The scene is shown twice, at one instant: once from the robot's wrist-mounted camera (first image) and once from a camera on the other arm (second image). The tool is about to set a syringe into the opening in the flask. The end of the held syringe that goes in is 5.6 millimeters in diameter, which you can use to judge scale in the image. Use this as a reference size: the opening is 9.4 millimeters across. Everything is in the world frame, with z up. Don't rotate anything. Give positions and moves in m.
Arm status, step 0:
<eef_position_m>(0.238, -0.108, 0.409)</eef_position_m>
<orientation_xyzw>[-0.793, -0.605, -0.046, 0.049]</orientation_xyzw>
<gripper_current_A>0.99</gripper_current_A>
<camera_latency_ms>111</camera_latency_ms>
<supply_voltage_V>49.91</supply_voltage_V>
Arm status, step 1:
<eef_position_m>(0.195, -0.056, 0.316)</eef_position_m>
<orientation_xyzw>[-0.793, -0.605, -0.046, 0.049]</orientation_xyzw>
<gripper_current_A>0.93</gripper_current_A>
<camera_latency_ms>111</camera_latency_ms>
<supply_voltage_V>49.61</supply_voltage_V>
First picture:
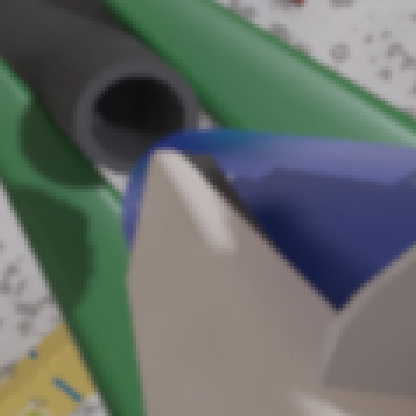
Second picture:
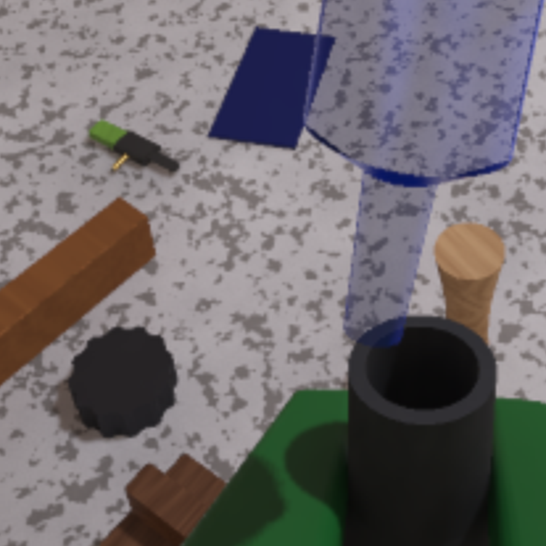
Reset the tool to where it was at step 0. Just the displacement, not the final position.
(0.043, -0.052, 0.093)
